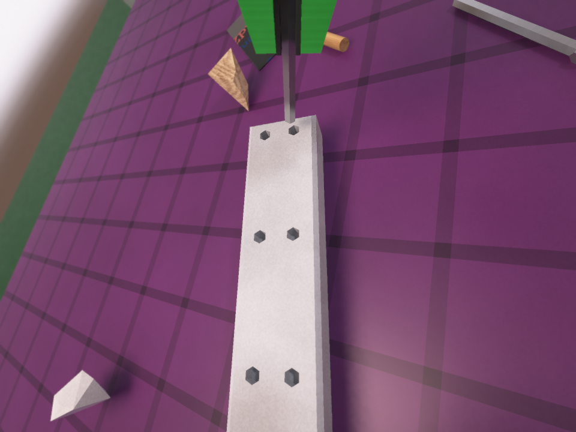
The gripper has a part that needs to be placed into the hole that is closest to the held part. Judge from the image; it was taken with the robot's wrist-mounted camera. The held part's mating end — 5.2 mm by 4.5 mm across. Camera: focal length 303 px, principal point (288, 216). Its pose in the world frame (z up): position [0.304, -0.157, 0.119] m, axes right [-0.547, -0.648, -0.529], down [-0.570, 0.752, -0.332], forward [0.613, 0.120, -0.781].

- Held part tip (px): (290, 119)
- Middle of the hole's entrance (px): (293, 130)
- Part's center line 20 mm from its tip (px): (289, 84)
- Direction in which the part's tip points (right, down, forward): [0.02, 0.38, 0.93]
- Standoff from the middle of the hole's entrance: 6.6 mm
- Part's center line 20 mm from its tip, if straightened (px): (276, 86)
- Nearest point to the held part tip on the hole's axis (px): (290, 121)
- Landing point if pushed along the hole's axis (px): (293, 128)
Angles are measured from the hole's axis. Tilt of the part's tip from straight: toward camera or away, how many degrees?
Away, 5°
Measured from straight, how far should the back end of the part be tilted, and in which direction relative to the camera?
5°, away from the camera
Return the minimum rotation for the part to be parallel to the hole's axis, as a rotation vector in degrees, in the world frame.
[-11, 10, 0]
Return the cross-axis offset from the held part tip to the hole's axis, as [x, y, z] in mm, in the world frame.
[-0.7, 0.6, 0.0]
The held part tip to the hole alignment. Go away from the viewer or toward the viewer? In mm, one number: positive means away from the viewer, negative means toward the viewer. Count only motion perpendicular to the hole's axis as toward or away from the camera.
-0.8
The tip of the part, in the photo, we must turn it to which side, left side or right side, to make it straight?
right
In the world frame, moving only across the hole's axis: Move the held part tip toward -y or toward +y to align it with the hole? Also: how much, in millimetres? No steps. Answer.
0.6 mm +y
